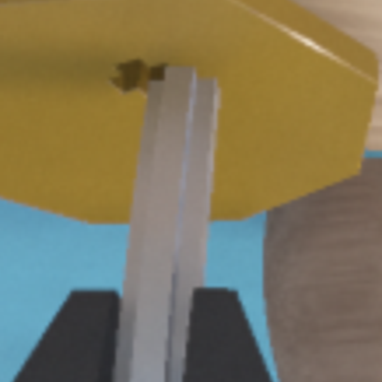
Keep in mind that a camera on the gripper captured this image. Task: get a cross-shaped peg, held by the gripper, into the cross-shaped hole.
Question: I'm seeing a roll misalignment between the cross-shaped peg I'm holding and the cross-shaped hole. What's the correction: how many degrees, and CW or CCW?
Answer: 19.2° CCW
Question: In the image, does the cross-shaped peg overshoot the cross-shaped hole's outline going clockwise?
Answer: Yes.
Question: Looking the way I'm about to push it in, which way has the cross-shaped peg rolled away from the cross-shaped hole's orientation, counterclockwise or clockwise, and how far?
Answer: Clockwise, 19.2°.
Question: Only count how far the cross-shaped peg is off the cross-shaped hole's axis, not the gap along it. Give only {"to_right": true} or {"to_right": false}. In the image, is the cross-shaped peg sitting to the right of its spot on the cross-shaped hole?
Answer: {"to_right": true}
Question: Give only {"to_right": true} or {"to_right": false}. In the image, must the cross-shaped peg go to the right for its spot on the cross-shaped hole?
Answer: {"to_right": false}
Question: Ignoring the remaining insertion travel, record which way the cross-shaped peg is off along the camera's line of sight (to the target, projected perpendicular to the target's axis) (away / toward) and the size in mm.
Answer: Toward, 2.3 mm
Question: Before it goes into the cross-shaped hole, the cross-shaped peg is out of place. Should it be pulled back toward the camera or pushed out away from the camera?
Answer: Pushed out
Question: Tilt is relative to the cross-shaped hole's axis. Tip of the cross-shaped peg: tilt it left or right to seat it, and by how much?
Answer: Left by 3.6°
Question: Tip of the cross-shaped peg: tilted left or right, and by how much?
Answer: Right by 3.6°
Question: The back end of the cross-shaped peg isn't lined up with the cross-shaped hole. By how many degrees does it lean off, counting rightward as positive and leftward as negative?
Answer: -3.6°
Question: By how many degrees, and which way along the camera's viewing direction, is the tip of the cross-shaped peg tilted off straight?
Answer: 6.0° away from the camera
